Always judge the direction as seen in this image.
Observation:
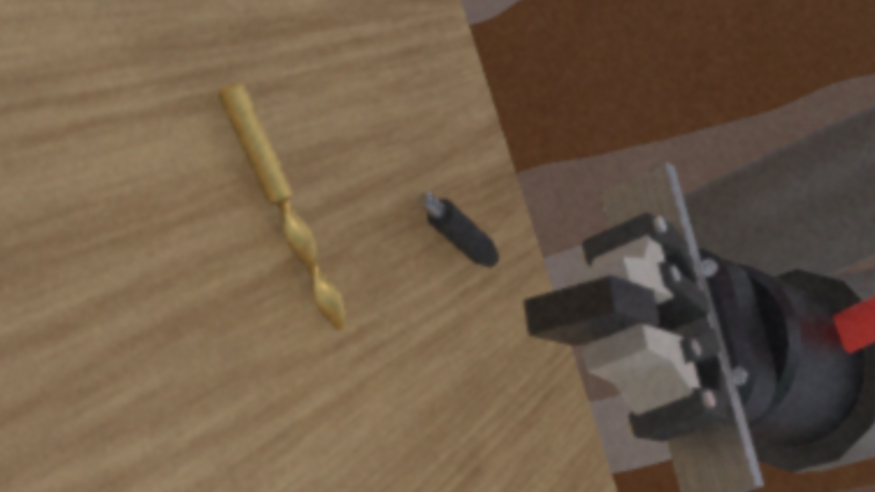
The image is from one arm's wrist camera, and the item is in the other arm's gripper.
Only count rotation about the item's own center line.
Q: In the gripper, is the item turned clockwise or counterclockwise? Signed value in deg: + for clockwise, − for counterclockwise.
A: +7.5
